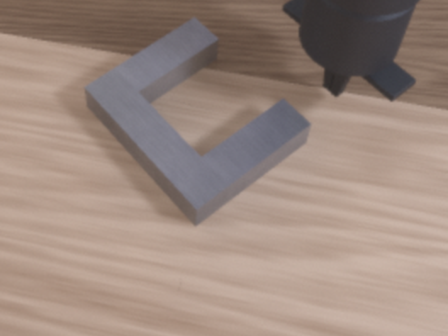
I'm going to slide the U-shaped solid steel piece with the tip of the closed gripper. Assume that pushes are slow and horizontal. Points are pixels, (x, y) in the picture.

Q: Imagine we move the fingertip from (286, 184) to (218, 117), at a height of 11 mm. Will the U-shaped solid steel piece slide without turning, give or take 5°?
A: No
